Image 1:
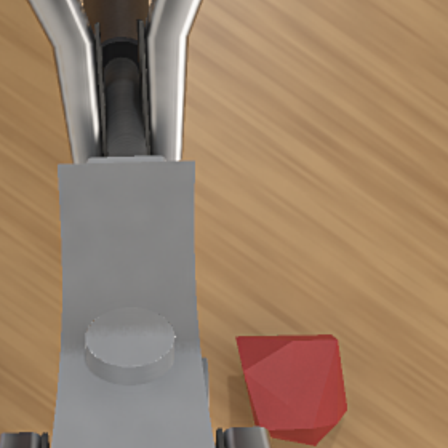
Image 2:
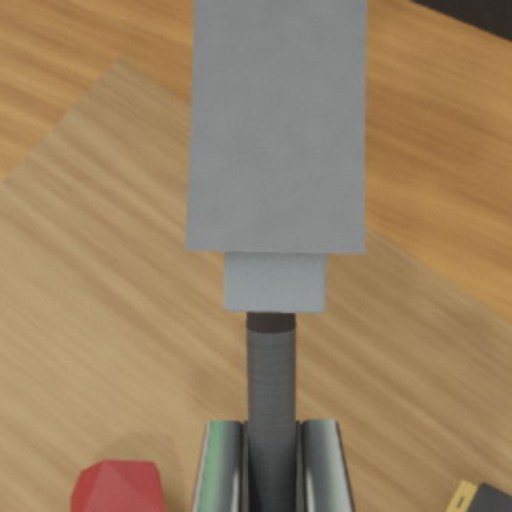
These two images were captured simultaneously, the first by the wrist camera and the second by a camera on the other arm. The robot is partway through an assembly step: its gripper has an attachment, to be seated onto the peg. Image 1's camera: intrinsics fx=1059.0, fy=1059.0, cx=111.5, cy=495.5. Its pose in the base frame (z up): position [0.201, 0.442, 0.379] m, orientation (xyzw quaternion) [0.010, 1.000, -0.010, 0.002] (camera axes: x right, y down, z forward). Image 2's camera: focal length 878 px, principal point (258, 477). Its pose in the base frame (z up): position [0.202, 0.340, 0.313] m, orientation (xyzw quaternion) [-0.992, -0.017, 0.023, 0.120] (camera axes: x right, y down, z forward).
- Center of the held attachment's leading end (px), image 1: (127, 211)
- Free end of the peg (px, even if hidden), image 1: (131, 218)
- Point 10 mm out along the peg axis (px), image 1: (134, 252)
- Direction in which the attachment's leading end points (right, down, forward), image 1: [0.00, -0.76, 0.64]
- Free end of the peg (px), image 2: (271, 316)
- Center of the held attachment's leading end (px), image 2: (276, 293)
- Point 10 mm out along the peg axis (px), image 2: (270, 244)
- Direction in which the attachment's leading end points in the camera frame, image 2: [-0.01, 0.90, 0.43]
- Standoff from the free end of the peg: 4.5 mm
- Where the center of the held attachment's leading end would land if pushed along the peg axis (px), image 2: (276, 325)
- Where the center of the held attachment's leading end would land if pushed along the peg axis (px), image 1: (126, 196)
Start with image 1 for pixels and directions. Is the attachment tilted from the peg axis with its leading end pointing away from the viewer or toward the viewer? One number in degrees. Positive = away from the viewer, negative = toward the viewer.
-2
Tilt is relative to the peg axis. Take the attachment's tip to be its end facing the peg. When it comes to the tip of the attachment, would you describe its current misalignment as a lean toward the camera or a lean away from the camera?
Toward
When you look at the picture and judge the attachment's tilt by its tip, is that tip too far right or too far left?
The tip is too far right.
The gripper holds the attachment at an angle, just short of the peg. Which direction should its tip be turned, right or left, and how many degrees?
Left, 2 degrees
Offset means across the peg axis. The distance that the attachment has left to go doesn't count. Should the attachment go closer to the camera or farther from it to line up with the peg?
Farther
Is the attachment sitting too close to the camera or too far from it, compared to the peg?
Too close
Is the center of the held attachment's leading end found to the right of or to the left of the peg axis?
Left
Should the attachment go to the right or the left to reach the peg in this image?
The right
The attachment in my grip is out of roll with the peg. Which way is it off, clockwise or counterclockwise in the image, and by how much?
Clockwise, by 2°.
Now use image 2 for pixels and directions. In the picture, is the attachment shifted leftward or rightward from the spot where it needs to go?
It's shifted rightward.
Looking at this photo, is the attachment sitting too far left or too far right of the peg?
It's sitting too far right.
